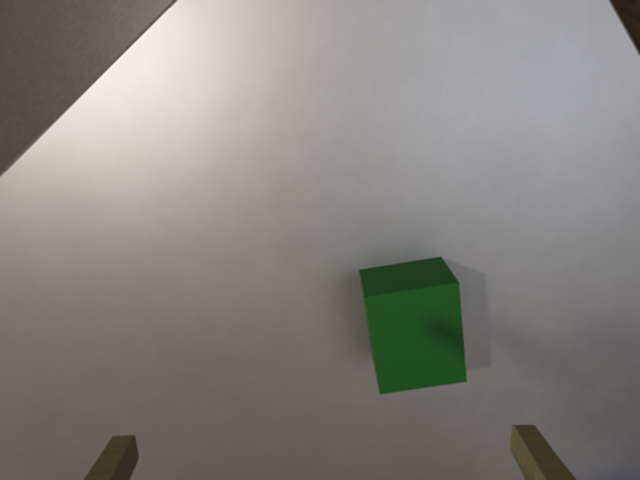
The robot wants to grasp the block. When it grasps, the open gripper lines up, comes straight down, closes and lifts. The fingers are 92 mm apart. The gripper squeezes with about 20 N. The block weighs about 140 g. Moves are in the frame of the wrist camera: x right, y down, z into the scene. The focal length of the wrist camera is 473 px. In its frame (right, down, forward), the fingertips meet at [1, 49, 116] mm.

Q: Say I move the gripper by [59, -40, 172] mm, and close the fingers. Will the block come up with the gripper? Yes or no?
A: No

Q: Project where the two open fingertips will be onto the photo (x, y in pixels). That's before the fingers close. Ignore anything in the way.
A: [343, 256] and [494, 252]

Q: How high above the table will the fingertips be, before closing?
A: 23 mm

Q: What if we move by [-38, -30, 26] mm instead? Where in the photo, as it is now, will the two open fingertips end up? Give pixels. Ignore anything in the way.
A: [43, 309] and [350, 301]

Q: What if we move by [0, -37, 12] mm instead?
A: [154, 288] and [492, 279]
